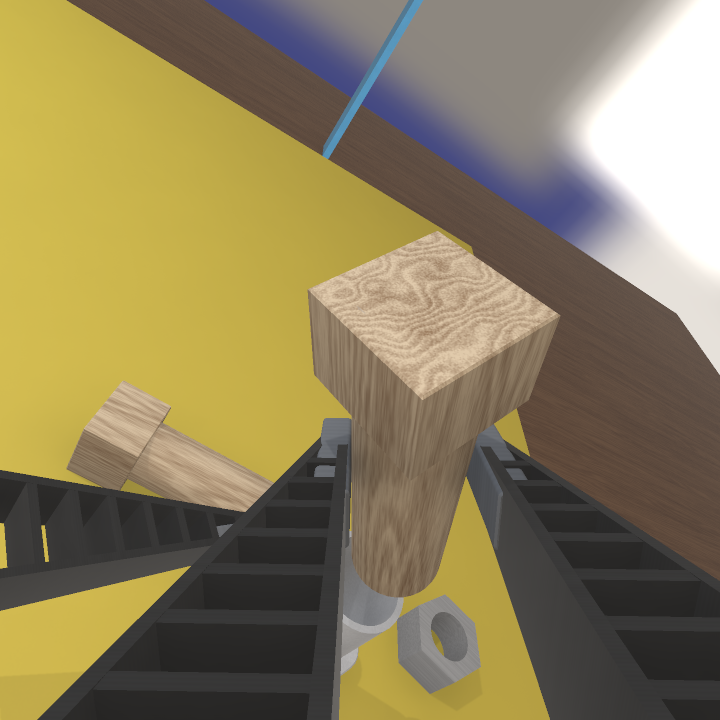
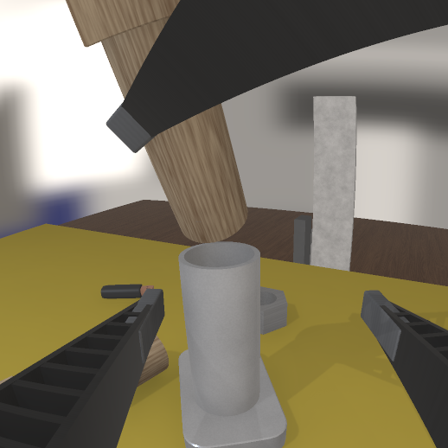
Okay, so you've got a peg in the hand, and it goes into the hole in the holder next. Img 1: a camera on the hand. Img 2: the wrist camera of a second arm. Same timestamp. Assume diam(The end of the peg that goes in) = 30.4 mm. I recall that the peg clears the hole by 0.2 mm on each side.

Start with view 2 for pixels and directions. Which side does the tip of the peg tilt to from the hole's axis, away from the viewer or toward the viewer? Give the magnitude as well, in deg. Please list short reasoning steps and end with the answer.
If it were straight, the peg would be seen about 77° from end-on
It's seen about 48° from end-on
Its tail end leans 77 - 48 = 29° toward the viewer, so its tip points away from the viewer
Final answer: Away, 29°
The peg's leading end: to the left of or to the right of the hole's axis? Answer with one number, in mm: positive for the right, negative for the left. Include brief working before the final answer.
Tip at [213, 216], hole at [219, 254]
Gap along the axis ≈ 15.3 mm
Pushed straight in, it lands at [215, 249]
Its miss has a component of 3.9 px to the left
Scale that way ≈ 2.26 px/mm
Offset = 3.9 / 2.26 = 1.7 mm
Final answer: -1.7
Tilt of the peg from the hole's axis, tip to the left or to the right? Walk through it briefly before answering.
Tip at [213, 216]
50 mm back along its center line: [179, 116]
If it were straight, that would be at [208, 101]
The difference has a component of 26.7 px to the left
At about 2.62 px/mm, that's 26.7 / 2.62 = 10.2 mm
Its tail end leans asin(10.2 / 50) = 12° that way, so its tip points to the right
Final answer: Right
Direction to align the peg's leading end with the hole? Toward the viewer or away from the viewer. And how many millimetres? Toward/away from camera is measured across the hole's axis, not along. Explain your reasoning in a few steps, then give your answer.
View 2: tip at [213, 216], hole at [219, 254]
View 1: tip at [395, 551], hole at [362, 579]
Let g be the gap along the axis, d the offset away from view 2's camera, and s the offset to the right in view 2
s ≈ -1.7 mm
In view 2 it looks 16.4 mm out along the axis: 0.94 g + 0.33 d = 16.4
In view 1 it looks 14.5 mm out along the axis: 0.65 g + 0.75 d - 0.13 s = 14.5
Solving: g = 15.5 mm, d = 5.6 mm
Final answer: Toward, 5.6 mm
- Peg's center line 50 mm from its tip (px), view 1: [406, 474]
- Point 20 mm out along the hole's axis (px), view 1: [394, 555]
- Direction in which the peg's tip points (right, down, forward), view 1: [-0.01, 0.68, 0.73]
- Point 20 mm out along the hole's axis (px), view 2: [217, 208]
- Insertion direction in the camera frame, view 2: [0.03, 0.94, 0.33]
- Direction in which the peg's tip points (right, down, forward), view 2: [0.20, 0.63, 0.75]
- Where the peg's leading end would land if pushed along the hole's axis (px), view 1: [371, 569]
